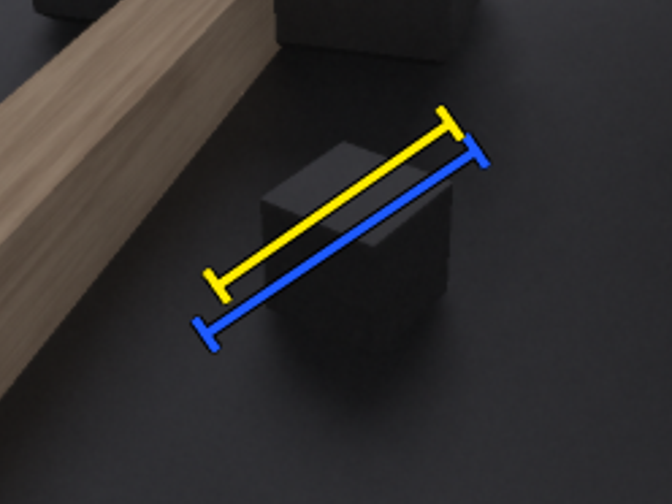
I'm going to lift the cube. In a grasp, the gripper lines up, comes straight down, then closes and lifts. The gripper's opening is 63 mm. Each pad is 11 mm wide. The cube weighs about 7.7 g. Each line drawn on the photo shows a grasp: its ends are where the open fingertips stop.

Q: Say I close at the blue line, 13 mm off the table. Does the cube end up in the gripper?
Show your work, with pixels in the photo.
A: Open fingertips: (205, 334) and (475, 150)
Way in: clear.
The fingers overlap it by 8 mm from their tips.
Width at the pads: 20 mm
Once gripped, the pads press on it head-on.
Weight: about 7.7 g
Center of mass: (357, 246), 0 mm horizontally from the middle of where it's gripped
The pads can hold that.
Answer: Yes
